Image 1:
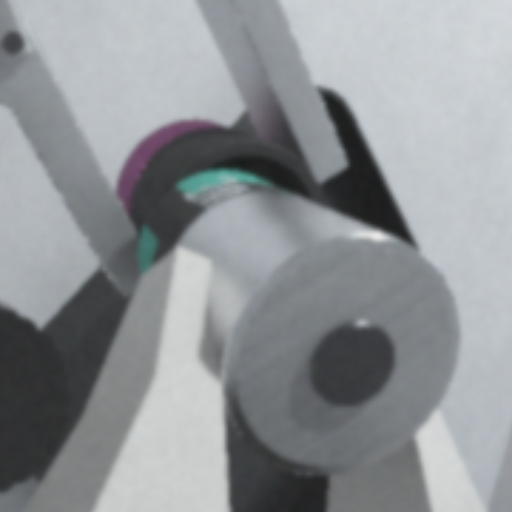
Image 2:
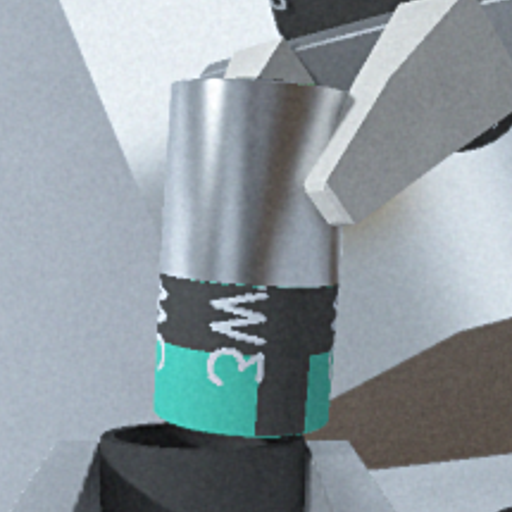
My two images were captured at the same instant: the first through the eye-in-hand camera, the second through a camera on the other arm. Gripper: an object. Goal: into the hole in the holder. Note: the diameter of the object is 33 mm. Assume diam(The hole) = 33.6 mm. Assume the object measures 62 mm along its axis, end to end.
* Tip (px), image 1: (219, 252)
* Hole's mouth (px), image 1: (244, 234)
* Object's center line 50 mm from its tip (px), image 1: (317, 334)
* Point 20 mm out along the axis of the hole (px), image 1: (287, 263)
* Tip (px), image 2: (240, 415)
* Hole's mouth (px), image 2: (202, 434)
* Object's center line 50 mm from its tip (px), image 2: (257, 147)
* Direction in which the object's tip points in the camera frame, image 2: [-0.06, 0.98, 0.16]
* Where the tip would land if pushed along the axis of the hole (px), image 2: (240, 435)
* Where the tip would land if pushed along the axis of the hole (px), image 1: (213, 246)

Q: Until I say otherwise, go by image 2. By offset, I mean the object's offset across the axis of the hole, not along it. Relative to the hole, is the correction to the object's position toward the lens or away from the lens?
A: Away from the lens

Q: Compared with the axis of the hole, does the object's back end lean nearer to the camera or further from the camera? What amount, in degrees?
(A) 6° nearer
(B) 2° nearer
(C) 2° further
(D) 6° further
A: A

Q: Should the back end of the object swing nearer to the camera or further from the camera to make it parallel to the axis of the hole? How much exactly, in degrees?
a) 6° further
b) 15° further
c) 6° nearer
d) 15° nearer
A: a

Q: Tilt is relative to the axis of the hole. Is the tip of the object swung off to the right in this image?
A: No.

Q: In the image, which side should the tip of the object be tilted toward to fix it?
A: Right

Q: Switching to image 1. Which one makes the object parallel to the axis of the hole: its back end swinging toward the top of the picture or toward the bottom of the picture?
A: Down

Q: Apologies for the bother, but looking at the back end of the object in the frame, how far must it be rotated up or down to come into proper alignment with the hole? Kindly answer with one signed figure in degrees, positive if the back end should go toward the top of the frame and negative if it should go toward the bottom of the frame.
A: -4°

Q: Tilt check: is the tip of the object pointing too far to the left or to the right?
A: right

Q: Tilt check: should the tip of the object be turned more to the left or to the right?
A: left

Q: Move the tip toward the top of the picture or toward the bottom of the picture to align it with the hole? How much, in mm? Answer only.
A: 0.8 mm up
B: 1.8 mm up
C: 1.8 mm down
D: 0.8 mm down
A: B

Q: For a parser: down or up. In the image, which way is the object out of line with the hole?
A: down
